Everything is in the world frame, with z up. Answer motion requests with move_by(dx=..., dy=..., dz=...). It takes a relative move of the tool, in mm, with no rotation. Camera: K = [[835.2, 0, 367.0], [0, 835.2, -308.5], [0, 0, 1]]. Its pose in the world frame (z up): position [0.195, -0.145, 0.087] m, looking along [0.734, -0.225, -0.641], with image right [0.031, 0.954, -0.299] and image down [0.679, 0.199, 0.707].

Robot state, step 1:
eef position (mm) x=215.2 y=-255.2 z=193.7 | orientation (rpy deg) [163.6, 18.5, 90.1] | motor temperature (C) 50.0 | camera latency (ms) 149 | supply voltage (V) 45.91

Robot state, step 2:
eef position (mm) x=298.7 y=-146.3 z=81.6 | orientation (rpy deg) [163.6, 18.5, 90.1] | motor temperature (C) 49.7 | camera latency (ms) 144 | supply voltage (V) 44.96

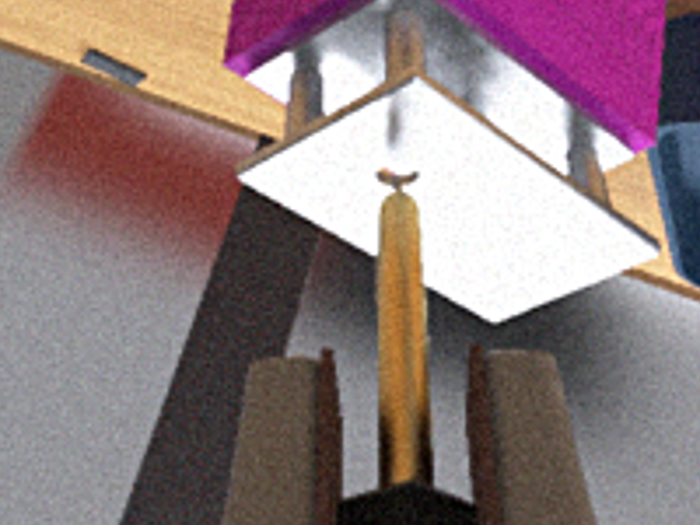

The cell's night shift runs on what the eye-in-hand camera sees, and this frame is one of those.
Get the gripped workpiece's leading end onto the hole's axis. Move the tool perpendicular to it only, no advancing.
move_by(dx=0.1, dy=-0.1, dz=0.1)
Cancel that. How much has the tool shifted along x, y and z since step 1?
x=83.5 y=108.9 z=-112.1
